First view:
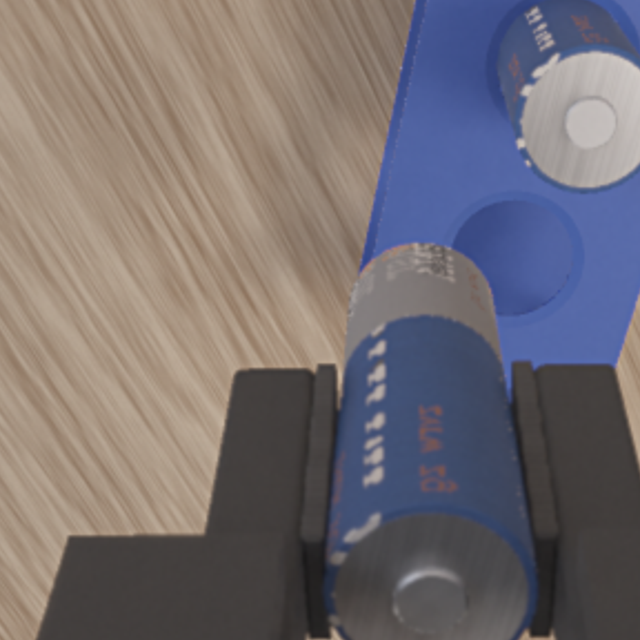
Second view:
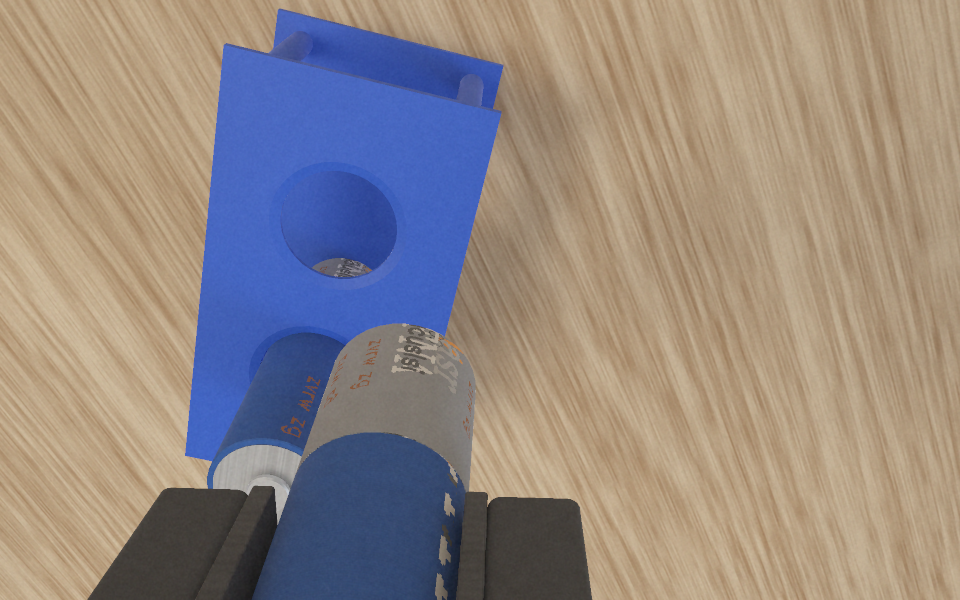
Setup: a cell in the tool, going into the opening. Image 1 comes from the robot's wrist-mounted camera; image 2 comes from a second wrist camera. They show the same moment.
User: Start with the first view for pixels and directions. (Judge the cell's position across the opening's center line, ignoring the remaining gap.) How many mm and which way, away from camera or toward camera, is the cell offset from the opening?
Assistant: 10 mm toward the camera.
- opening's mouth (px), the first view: [511, 261]
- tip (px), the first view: [420, 310]
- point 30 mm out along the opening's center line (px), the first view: [526, 332]
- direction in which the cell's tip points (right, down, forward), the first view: [0.00, -0.47, 0.88]
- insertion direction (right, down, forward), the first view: [0.00, -0.47, 0.88]
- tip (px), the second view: [404, 385]
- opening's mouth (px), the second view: [338, 228]
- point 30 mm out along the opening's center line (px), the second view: [302, 305]
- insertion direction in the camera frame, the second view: [0.03, -0.46, 0.89]
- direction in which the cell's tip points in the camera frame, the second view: [0.03, -0.46, 0.89]
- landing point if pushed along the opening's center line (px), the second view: [427, 269]
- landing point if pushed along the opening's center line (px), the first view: [417, 219]
